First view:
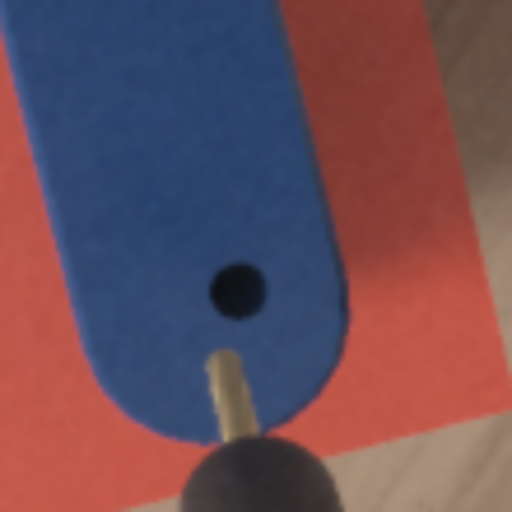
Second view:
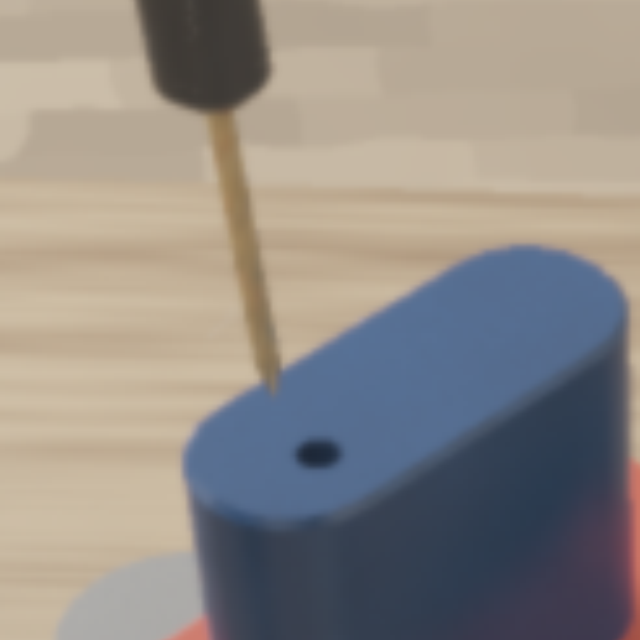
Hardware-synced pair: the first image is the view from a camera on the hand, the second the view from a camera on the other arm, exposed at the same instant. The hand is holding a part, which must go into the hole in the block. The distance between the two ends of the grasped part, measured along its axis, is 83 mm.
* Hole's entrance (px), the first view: (238, 291)
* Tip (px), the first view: (221, 351)
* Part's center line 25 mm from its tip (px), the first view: (251, 477)
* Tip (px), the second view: (273, 395)
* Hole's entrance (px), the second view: (318, 453)
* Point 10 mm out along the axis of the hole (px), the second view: (307, 356)
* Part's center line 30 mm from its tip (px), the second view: (213, 82)
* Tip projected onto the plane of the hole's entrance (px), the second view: (281, 453)
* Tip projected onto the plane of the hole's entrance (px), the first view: (214, 330)
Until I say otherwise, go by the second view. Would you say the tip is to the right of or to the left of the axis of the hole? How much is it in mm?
Left, 3.0 mm
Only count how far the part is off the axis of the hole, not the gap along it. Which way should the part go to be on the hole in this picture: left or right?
right
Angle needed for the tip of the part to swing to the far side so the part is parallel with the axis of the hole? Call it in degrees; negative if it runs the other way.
-1
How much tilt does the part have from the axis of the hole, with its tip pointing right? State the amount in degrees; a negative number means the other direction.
3
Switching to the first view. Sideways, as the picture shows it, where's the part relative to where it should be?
Too far left
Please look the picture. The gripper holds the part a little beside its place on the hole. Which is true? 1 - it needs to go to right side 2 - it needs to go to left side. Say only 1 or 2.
1
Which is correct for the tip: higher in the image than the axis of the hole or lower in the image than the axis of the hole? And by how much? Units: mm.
Lower, 2.6 mm
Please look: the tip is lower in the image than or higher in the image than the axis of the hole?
Lower
